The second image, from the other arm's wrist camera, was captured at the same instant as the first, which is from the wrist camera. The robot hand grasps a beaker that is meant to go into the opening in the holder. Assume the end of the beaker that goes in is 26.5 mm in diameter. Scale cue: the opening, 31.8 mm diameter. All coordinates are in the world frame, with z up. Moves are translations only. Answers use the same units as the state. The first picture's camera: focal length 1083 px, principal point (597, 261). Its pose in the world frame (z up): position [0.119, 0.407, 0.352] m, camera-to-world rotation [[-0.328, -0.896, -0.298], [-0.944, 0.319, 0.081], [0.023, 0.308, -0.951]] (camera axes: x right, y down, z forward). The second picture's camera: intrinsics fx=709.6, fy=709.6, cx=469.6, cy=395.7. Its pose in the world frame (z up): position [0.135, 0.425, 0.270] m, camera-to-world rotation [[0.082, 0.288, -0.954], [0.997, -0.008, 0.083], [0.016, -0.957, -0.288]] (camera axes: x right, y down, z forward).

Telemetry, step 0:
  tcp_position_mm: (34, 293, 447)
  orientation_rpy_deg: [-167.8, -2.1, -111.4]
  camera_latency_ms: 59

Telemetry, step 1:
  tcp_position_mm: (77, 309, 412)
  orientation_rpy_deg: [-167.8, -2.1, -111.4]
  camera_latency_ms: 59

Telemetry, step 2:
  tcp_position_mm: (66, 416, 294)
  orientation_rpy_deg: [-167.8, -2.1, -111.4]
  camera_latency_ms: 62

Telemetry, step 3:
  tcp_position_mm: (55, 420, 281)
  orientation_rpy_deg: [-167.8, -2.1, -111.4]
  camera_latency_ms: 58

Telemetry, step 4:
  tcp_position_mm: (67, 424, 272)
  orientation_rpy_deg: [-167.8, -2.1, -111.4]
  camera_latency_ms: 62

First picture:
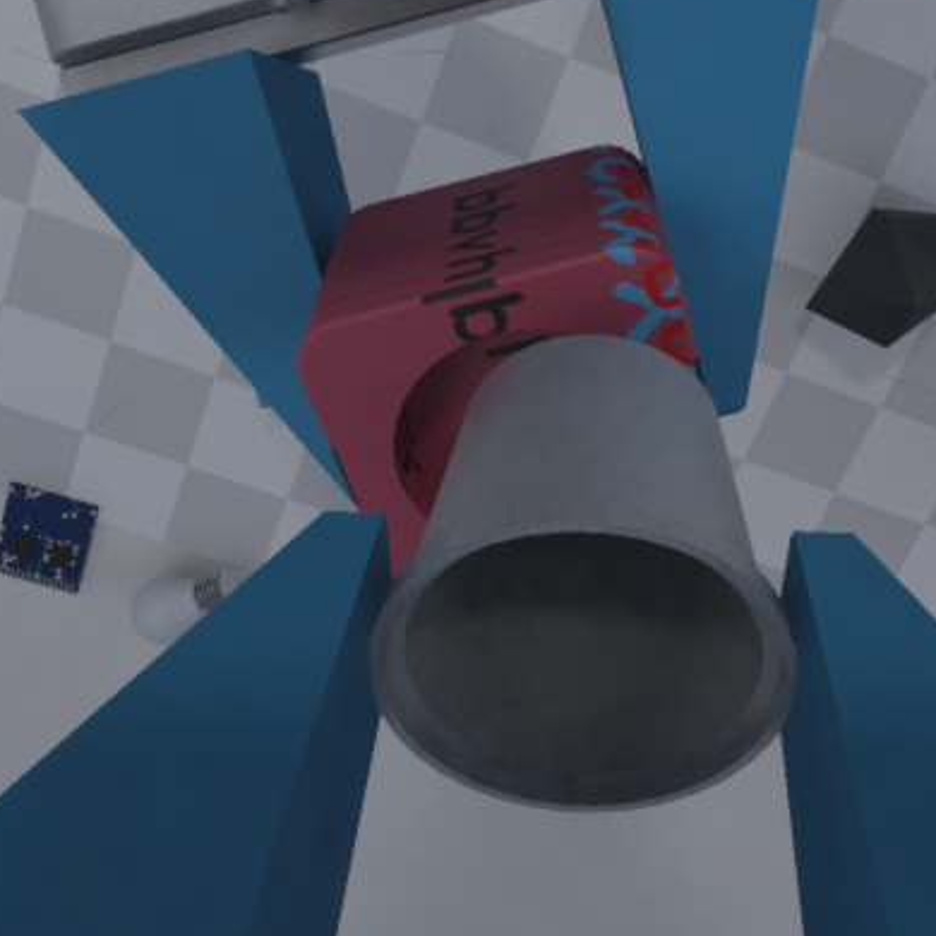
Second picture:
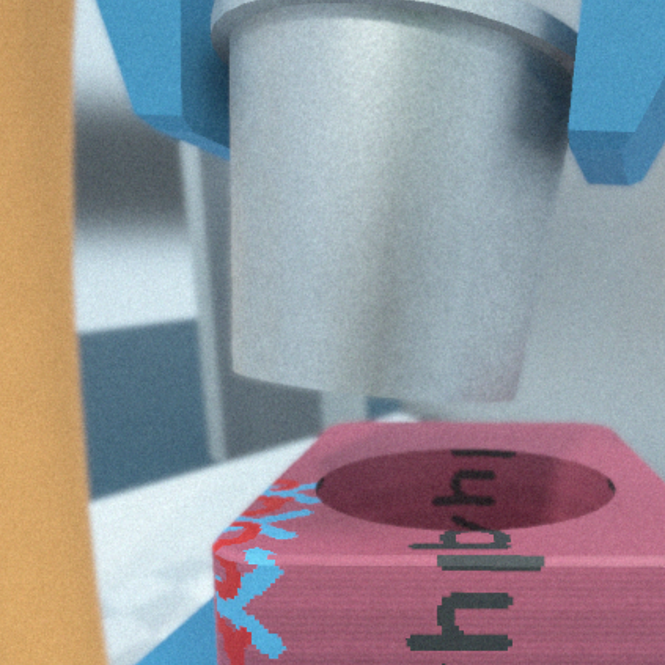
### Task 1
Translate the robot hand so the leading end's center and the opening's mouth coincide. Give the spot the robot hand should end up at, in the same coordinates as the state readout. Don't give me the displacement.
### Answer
(62, 433, 259)
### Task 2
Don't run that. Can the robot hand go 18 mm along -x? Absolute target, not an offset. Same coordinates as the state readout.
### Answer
(49, 424, 272)
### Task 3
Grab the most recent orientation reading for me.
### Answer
[-167.8, -2.1, -111.4]
